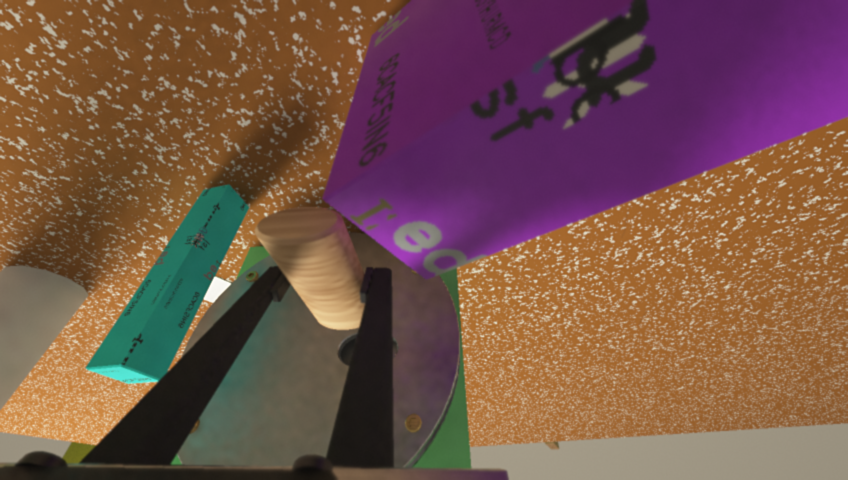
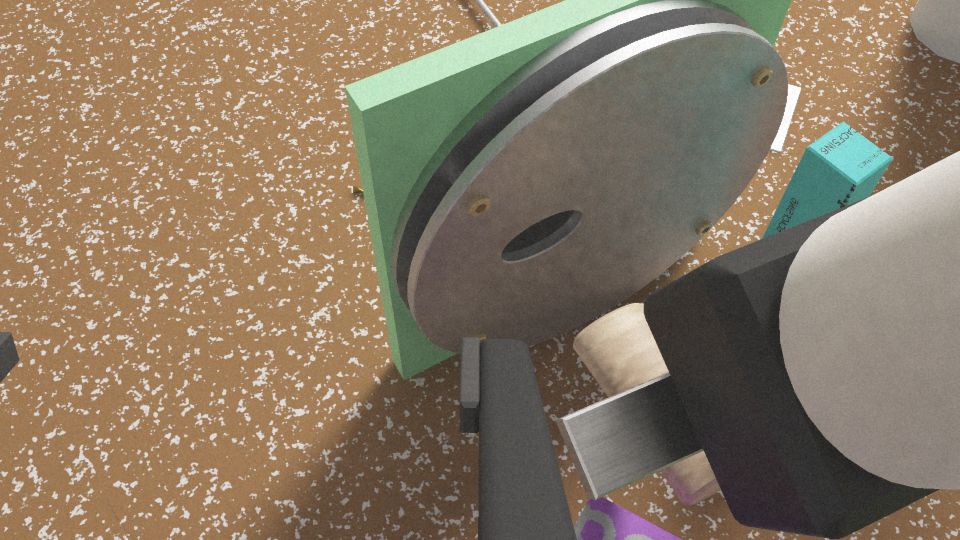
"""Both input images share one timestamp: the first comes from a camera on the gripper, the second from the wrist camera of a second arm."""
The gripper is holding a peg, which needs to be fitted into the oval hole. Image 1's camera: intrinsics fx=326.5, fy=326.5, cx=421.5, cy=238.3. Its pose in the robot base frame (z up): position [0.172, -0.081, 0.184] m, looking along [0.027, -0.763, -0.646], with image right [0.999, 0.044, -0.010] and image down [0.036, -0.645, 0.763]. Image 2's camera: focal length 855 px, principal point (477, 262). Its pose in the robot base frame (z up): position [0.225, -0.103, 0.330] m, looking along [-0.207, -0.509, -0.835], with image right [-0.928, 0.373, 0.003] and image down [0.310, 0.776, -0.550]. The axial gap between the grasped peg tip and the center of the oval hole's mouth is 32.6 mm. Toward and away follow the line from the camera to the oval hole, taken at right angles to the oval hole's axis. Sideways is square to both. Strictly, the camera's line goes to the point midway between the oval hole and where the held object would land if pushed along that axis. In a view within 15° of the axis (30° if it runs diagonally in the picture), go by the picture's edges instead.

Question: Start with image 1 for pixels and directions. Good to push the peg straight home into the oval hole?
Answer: Yes. It's lined up and straight, so push it straight in.
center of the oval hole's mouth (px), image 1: (367, 349)
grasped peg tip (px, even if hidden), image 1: (348, 314)
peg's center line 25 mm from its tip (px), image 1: (327, 277)
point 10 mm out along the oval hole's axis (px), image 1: (362, 340)
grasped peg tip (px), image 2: (607, 322)
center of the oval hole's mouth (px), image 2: (542, 236)
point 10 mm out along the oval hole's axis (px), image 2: (561, 261)
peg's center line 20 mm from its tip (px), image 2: (650, 380)
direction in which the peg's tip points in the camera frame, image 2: [-0.49, -0.73, 0.47]
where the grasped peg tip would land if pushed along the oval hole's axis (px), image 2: (543, 237)
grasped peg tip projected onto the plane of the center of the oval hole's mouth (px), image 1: (366, 347)
